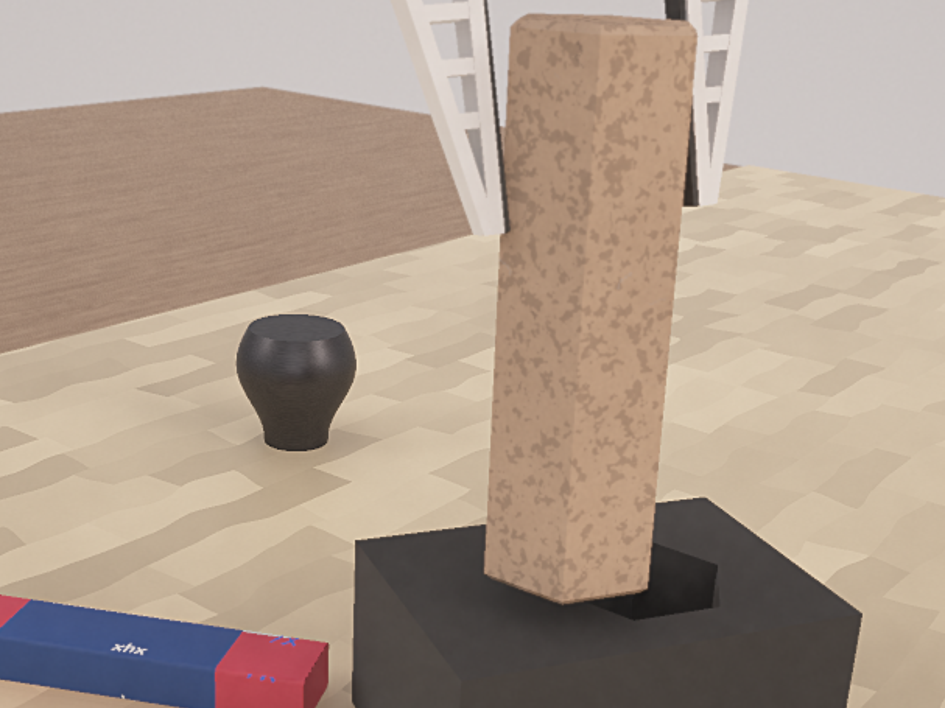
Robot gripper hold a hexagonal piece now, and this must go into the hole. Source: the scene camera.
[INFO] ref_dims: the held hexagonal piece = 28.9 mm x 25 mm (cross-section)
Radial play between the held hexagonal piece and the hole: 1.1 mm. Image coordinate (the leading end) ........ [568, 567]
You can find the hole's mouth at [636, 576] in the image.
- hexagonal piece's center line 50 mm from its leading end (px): [589, 256]
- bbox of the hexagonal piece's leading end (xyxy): [492, 536, 641, 602]
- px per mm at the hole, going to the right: 6.0
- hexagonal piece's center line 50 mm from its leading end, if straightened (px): [594, 258]
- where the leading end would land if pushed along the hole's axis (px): [565, 601]

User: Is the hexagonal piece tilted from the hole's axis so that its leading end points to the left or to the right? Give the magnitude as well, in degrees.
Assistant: right, 1°

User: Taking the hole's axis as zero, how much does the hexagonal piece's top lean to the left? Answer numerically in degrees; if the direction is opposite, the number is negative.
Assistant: 1

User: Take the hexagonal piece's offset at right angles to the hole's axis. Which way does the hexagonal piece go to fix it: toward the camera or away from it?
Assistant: Away from the camera, 11.6 mm.

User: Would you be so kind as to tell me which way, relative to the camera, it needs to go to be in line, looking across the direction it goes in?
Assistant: Away from the camera
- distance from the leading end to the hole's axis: 1.61 cm
